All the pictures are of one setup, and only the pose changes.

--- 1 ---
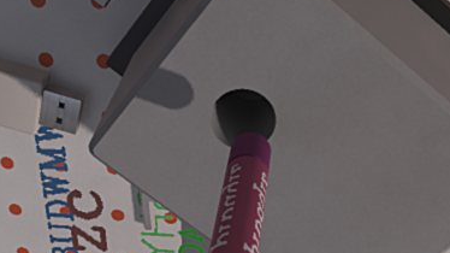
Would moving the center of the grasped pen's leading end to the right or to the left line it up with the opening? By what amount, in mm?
Left, 3.0 mm

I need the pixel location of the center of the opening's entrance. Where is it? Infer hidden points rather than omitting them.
(242, 119)

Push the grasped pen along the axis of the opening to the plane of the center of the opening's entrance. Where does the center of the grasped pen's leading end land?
(256, 120)

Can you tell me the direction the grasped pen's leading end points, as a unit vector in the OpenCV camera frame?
[0.16, -0.61, 0.78]

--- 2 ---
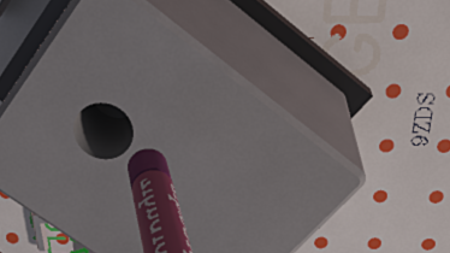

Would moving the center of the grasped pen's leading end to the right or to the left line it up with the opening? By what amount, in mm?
Left, 11.7 mm

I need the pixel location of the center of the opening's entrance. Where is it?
(103, 131)

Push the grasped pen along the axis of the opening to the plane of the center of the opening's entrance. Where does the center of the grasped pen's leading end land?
(158, 116)

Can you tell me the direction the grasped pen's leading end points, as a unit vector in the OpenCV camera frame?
[-0.13, -0.57, 0.81]

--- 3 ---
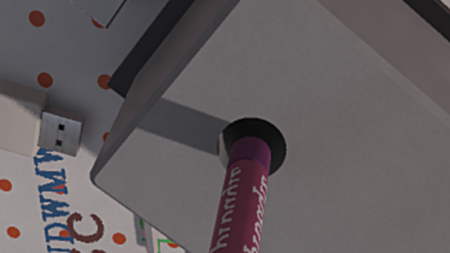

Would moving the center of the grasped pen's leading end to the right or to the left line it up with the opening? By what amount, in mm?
0.0 mm

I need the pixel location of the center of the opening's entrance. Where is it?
(251, 149)

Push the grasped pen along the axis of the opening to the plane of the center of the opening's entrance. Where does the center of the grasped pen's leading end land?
(251, 149)

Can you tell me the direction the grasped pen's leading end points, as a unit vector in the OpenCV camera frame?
[0.16, -0.60, 0.79]
